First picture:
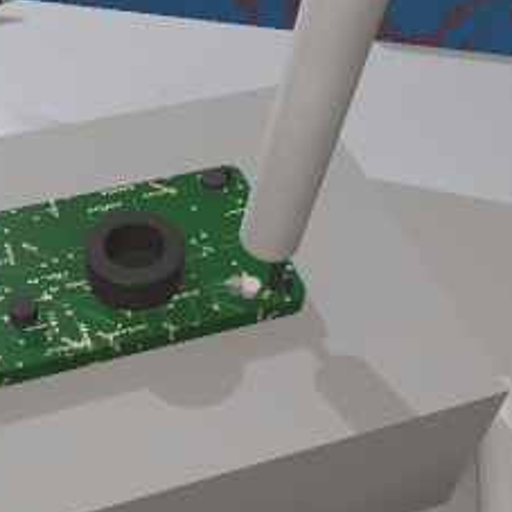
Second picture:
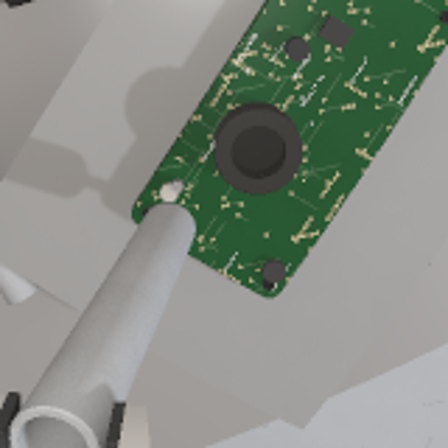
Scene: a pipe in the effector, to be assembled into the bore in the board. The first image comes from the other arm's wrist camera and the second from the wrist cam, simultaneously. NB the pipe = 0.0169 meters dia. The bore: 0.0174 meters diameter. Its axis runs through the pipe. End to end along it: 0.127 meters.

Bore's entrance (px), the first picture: (134, 245)
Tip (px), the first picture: (269, 237)
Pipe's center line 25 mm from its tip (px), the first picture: (289, 173)
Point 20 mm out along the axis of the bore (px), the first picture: (133, 190)
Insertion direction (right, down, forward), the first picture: [-0.04, 0.61, 0.79]
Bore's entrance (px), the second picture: (258, 152)
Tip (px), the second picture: (169, 227)
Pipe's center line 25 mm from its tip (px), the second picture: (154, 255)
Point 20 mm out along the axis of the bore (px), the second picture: (262, 169)
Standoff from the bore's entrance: 2.9 mm
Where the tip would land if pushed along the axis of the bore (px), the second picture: (169, 224)
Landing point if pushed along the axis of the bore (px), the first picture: (268, 245)
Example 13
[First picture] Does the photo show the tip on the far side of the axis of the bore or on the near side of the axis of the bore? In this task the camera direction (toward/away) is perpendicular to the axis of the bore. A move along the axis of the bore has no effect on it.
Far side
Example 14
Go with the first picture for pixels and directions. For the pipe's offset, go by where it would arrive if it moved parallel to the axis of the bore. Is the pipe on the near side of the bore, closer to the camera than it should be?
No
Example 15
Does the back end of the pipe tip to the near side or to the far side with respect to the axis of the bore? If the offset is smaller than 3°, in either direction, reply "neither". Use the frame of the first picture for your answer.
Near side
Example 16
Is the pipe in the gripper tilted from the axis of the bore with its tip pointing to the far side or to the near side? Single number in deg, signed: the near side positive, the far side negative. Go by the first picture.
-4
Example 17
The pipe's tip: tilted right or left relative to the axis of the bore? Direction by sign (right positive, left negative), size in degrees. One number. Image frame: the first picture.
-6
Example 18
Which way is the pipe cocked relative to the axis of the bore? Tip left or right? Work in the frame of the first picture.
Left
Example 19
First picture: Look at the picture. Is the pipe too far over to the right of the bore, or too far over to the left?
right
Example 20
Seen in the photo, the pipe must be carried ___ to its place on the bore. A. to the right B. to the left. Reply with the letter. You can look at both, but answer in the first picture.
B
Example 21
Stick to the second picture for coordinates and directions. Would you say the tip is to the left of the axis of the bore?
Yes
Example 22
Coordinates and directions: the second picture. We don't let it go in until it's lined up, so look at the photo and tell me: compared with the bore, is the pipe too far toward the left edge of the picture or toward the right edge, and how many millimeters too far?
Toward the left edge, 28.9 mm
